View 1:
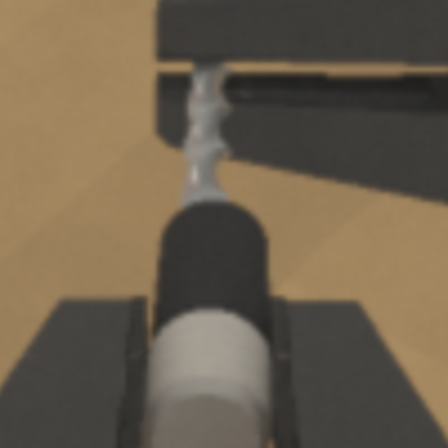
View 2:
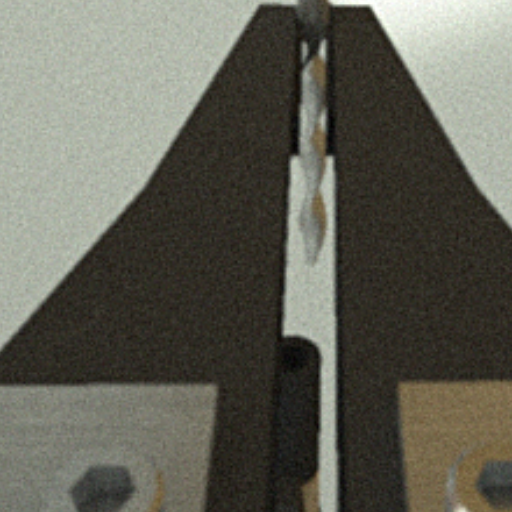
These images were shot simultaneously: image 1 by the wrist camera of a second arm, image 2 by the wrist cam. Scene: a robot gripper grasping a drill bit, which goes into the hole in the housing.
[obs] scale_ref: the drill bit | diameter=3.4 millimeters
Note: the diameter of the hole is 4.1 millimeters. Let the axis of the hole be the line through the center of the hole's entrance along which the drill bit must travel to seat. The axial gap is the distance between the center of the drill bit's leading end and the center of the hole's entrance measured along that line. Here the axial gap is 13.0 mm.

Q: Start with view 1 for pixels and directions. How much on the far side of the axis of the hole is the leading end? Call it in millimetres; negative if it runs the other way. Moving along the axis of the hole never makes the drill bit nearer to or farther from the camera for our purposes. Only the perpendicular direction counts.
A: 2.3
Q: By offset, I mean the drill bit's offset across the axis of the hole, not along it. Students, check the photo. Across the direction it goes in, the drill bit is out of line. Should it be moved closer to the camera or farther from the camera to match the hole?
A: Closer
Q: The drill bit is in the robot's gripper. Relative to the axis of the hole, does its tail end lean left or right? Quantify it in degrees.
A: 0.0°
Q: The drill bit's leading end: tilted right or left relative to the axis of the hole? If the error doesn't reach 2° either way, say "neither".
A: neither
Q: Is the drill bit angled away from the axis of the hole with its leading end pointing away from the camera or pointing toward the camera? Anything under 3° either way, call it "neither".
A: neither
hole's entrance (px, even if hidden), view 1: (214, 250)
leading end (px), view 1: (205, 200)
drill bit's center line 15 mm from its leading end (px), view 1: (209, 120)
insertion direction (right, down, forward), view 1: [0.01, 0.23, -0.97]
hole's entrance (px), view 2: (291, 357)
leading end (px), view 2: (311, 256)
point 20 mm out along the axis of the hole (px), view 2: (292, 207)
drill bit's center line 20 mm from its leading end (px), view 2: (312, 100)
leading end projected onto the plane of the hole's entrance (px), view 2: (310, 352)
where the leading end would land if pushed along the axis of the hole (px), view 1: (200, 282)
